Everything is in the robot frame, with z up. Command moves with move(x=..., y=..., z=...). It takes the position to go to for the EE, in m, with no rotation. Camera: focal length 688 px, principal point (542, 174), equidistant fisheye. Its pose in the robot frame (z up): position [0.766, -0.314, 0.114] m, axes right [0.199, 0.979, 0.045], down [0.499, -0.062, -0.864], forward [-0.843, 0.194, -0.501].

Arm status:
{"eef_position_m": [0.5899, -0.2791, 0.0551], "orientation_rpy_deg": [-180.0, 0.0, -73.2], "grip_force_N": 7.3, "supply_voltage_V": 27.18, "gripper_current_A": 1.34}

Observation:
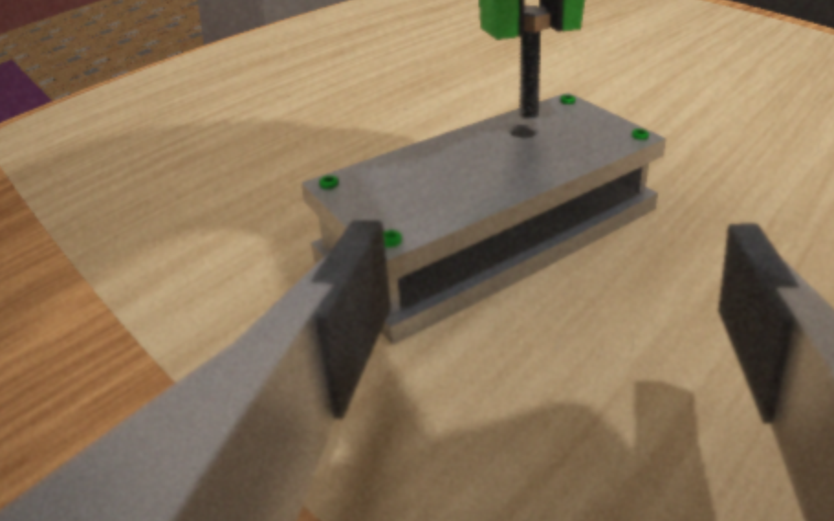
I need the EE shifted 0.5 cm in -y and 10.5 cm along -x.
move(x=0.4849, y=-0.2841, z=0.0551)
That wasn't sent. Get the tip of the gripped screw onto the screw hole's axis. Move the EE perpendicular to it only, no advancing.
move(x=0.5909, y=-0.2808, z=0.0551)
